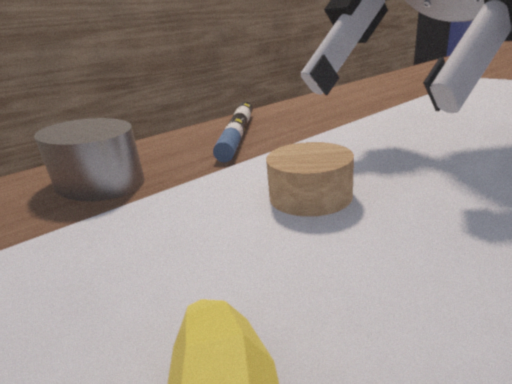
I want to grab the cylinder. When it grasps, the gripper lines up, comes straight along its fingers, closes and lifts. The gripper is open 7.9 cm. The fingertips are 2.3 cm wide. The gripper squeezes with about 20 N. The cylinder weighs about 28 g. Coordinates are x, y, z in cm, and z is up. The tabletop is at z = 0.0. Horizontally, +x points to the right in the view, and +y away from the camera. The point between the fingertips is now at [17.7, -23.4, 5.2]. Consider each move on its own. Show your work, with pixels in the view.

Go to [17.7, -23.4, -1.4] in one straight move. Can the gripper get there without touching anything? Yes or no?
Path of the gripper's tip: [366, 90] to [362, 190]
Height above the table: 5.2 cm to -1.4 cm
After 4.4 cm, a finger hits the table at [325, 154].
Answer: No

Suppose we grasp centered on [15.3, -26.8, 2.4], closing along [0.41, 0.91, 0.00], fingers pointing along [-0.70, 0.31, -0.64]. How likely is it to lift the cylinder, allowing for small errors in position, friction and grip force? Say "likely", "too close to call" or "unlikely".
Open fingertips: [318, 189] and [351, 136]
Their height above the table: 2.4 cm
Way in: clear.
The fingers overlap it by 0.7 cm from their tips.
They meet a corner or a slope.
That's too steep for friction to hold.
Answer: unlikely

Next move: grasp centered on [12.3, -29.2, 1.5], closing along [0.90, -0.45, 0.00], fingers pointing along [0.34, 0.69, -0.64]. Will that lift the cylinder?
Open fingertips: [219, 189] and [368, 209]
Their height above the table: 1.5 cm
Way in: clear.
Between the pads: nothing. They close 0.3 cm short of it.
Answer: No

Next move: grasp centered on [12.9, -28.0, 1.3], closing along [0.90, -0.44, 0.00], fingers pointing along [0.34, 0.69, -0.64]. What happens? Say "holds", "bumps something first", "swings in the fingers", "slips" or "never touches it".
Open fingertips: [232, 183] and [373, 200]
Their height above the table: 1.3 cm
Way in: clear.
The fingers overlap it by 1.1 cm from their tips.
They meet a corner or a slope.
That's too steep for friction to hold.
Answer: slips

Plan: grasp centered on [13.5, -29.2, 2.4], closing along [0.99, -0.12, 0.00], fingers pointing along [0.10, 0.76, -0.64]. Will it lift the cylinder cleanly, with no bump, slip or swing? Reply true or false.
Open fingertips: [230, 182] and [394, 176]
Their height above the table: 2.4 cm
Way in: clear.
Between the pads: nothing. They close 0.4 cm short of it.
Answer: false
